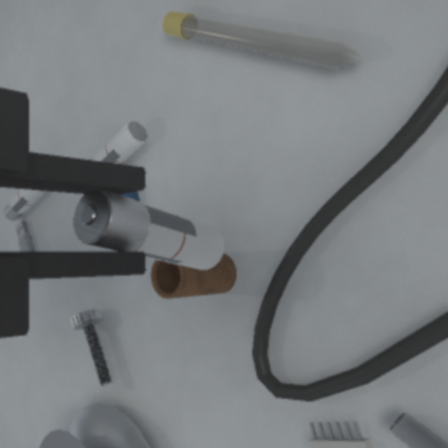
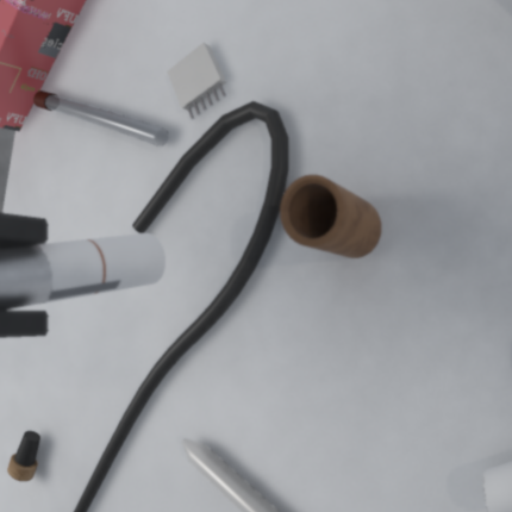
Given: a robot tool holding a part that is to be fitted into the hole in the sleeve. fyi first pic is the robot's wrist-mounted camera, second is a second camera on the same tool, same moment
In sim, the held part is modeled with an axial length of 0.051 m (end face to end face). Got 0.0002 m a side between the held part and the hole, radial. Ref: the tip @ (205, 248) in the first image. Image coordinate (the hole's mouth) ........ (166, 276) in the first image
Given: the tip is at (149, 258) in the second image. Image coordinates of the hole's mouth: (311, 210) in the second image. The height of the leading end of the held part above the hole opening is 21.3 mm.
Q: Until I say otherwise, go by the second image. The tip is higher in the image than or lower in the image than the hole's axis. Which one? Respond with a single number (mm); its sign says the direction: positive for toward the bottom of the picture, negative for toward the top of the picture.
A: 22
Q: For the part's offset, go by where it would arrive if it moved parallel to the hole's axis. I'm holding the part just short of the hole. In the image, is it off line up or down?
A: down
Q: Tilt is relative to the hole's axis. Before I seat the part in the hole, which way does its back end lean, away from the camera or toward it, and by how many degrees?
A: Away from the camera, by 4 degrees.
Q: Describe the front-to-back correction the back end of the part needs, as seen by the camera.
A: Leaning toward the camera
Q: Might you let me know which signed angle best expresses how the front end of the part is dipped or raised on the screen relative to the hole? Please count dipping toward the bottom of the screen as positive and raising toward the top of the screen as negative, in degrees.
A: -11°
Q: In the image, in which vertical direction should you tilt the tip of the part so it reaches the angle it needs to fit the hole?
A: Down
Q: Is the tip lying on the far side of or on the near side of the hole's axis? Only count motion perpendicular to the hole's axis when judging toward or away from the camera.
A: far side
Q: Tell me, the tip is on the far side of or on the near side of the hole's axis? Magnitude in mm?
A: far side, 36 mm
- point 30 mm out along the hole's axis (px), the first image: (109, 279)
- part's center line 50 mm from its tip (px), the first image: (91, 215)
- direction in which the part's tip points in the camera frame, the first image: [0.70, 0.16, 0.70]
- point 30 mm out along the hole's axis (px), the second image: (254, 188)
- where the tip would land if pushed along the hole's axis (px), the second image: (195, 263)
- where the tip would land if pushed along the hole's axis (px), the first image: (245, 247)
